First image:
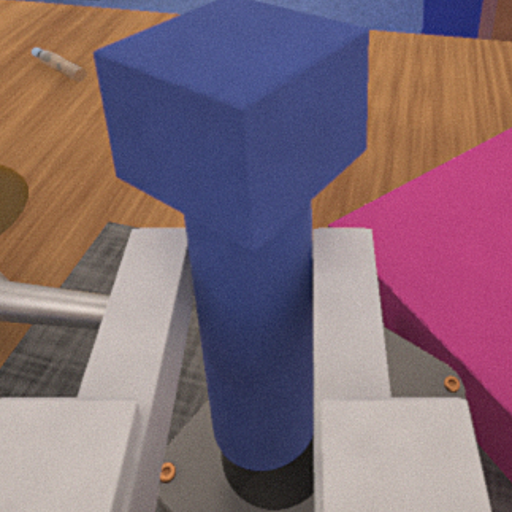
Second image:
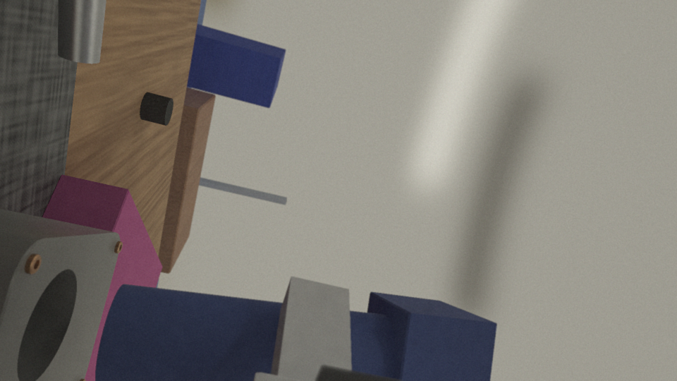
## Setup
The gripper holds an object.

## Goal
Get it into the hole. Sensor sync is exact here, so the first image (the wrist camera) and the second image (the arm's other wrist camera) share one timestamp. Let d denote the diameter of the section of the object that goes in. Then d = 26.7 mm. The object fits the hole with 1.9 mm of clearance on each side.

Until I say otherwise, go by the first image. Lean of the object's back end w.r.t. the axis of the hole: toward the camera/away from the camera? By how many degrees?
Away, 5 degrees

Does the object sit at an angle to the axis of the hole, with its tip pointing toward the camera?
Yes

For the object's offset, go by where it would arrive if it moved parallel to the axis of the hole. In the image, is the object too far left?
Yes

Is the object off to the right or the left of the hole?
It's off to the left.

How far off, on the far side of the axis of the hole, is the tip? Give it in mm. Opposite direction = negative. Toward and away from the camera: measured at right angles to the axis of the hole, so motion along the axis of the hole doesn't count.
-1.1

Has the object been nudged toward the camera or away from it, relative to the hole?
Toward it
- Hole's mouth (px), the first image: (277, 445)
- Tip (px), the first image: (265, 415)
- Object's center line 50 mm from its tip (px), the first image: (253, 267)
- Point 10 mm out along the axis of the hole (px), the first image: (276, 424)
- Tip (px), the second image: (112, 333)
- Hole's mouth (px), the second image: (50, 324)
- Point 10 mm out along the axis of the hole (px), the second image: (89, 331)
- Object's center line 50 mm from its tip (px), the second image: (292, 350)
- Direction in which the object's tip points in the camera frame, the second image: [-0.96, -0.17, -0.23]
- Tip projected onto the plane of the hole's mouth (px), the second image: (47, 322)
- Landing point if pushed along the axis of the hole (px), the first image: (267, 451)

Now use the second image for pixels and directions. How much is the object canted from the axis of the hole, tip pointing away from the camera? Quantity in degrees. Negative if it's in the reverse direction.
-2

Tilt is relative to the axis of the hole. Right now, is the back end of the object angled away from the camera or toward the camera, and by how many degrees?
Away from the camera, 2 degrees
